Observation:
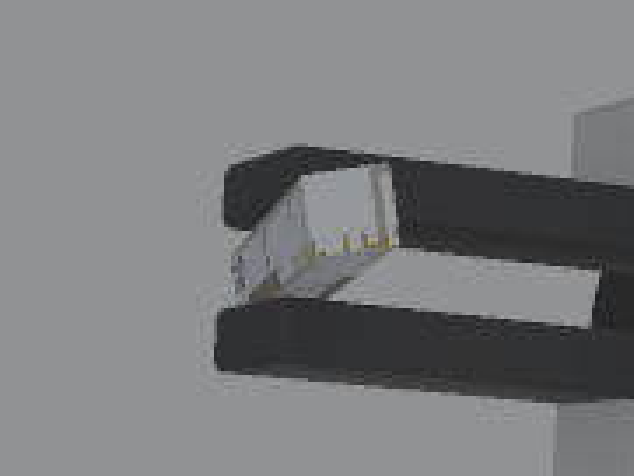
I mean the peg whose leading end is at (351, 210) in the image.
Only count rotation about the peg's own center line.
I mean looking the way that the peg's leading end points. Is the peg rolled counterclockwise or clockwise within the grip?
clockwise
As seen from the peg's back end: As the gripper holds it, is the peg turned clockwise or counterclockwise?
clockwise
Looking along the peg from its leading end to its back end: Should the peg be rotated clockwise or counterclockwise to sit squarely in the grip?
clockwise
